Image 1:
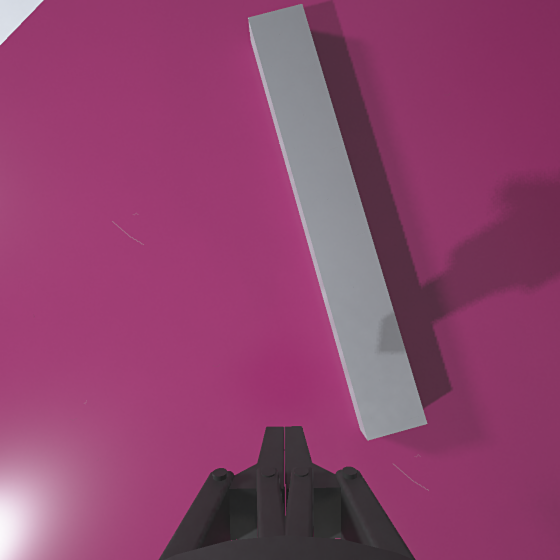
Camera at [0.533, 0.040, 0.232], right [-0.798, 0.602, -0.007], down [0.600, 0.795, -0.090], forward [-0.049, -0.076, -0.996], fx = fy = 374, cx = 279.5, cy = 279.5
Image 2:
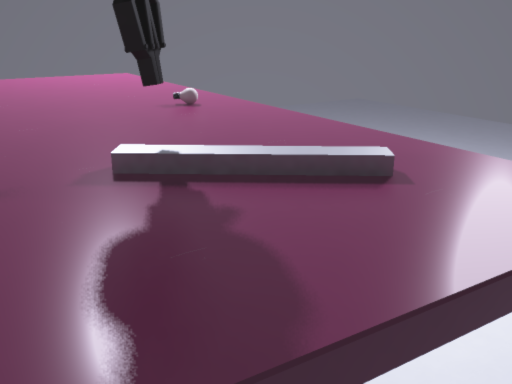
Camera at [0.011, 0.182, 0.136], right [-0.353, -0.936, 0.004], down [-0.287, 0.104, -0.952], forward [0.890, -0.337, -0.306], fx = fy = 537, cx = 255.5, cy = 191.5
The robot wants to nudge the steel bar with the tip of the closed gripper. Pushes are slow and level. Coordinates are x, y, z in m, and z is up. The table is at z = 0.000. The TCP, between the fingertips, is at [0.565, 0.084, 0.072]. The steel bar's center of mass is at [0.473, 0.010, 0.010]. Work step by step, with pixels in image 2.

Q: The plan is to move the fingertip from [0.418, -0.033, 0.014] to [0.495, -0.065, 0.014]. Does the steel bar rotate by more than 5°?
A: Center of mass: [252, 159]
Path: [321, 165] to [313, 144]
Looking along the push, its line passes 0.061 m right of the center of mass.
Pushing on the right turns it counterclockwise.
Answer: Yes.
